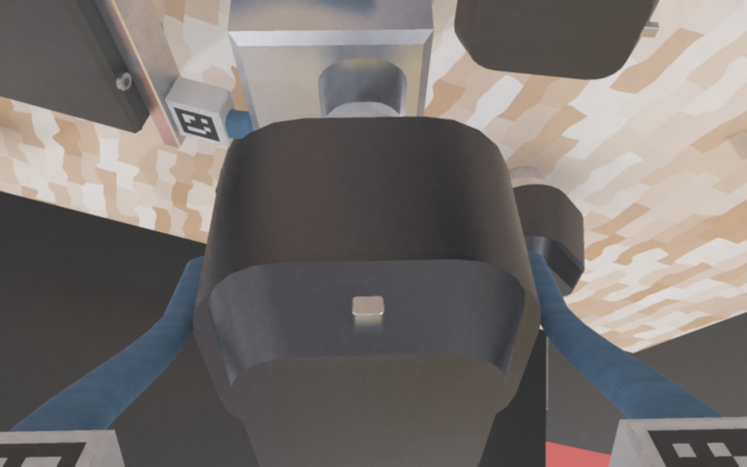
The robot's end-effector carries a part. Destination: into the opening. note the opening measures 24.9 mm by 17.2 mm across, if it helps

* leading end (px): [363, 146]
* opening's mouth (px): [362, 101]
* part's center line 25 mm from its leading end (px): [365, 235]
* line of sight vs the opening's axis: 50.8°
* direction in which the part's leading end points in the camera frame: [-0.03, -0.76, 0.65]
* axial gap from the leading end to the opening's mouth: 12.1 mm
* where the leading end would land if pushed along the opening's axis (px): [362, 101]
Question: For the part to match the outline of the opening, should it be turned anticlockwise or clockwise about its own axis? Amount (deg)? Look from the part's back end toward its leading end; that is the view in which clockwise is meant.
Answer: 0.0°
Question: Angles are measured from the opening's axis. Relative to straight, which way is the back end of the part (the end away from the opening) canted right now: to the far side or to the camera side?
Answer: Camera side
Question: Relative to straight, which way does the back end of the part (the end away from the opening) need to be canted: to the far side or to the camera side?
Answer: Far side
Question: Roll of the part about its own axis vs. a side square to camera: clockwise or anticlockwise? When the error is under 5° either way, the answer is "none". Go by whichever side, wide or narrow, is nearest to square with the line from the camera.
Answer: none
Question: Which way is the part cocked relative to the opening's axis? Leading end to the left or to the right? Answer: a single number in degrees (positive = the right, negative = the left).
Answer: -0.2
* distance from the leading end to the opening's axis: 0.0 mm
